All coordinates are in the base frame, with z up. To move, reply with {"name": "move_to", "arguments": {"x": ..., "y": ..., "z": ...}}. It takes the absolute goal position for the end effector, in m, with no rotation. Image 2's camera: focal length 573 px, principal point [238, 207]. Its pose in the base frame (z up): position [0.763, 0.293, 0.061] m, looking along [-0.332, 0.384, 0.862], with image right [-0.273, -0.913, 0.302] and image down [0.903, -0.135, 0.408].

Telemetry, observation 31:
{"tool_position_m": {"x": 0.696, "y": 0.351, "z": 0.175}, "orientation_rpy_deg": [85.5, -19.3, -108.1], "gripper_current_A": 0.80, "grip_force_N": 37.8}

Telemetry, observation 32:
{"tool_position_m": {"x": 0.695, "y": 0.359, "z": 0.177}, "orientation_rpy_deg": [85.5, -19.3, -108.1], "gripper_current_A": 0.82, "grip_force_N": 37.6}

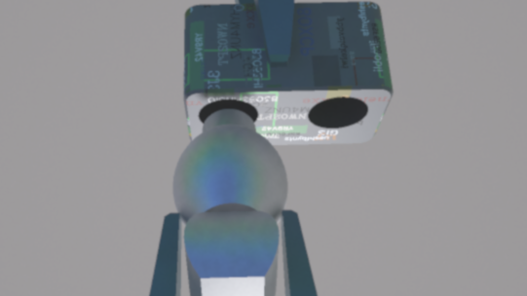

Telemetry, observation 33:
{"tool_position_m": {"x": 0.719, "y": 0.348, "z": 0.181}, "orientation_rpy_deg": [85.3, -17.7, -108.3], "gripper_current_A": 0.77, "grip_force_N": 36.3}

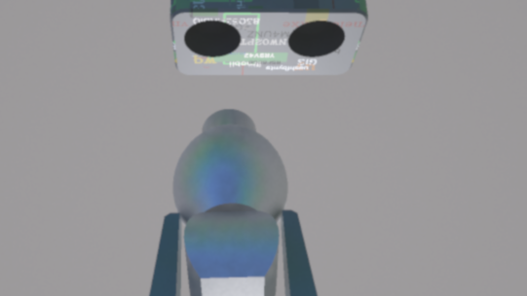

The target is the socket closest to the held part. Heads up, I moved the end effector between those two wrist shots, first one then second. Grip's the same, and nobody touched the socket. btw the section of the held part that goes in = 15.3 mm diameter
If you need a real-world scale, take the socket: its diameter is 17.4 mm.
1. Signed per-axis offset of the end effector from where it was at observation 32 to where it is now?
{"x": 0.024, "y": -0.011, "z": 0.004}
